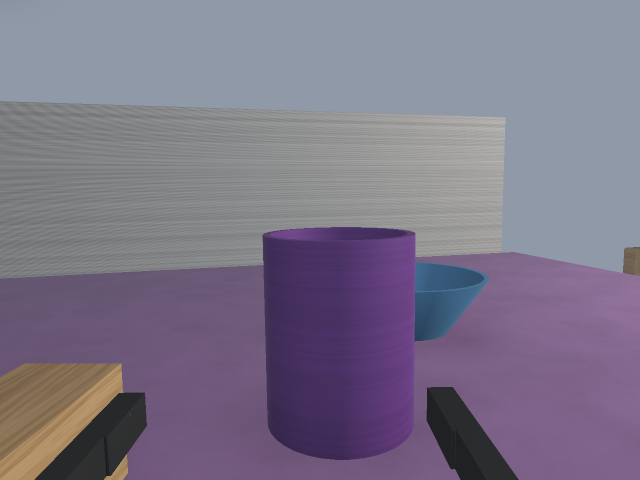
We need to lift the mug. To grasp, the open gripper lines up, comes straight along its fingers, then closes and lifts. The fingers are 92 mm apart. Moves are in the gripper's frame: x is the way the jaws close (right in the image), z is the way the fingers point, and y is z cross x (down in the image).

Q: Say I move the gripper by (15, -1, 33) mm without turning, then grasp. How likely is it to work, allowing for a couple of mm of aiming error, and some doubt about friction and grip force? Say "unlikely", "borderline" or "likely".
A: unlikely

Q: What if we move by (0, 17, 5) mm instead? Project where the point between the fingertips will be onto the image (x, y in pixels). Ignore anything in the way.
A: (288, 445)

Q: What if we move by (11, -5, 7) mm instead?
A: (319, 382)
